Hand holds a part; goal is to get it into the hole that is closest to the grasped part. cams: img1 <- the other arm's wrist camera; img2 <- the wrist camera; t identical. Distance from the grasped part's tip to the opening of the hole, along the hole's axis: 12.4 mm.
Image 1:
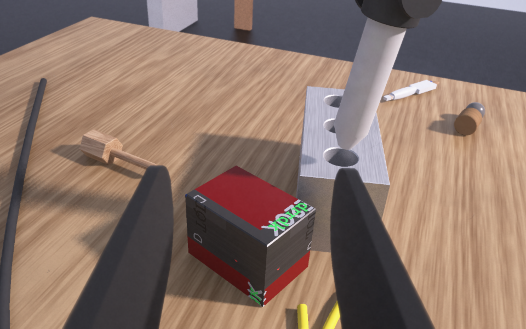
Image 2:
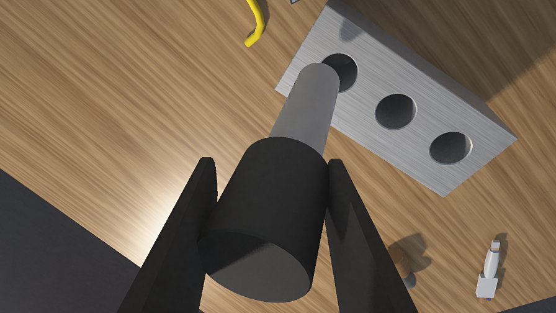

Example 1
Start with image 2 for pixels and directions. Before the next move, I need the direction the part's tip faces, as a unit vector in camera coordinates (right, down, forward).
[0.26, -0.62, 0.74]
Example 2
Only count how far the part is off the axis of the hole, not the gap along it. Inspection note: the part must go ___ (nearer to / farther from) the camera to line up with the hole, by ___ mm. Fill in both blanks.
Farther from, 3.2 mm
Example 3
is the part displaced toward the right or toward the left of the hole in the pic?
toward the left
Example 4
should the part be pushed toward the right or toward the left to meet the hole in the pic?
toward the right
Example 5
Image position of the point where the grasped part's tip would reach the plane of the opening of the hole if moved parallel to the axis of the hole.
(323, 65)
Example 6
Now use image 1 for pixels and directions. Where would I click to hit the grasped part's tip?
(345, 145)
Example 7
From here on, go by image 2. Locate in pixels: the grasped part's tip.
(322, 72)
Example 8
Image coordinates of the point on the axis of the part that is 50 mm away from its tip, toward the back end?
(300, 132)
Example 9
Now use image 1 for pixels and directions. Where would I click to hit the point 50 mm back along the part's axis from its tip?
(374, 60)
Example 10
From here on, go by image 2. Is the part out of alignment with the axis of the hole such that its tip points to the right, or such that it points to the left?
right
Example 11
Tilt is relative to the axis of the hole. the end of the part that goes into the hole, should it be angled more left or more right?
left
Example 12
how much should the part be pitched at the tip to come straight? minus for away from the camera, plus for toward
-8°
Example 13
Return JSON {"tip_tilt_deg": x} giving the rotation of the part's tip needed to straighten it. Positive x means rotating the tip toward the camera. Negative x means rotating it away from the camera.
{"tip_tilt_deg": -8}
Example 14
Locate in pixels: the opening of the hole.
(337, 73)
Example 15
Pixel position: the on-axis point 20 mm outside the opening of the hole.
(336, 87)
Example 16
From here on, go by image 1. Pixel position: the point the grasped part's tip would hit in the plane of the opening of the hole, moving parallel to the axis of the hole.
(341, 164)
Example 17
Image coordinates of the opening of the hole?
(341, 156)
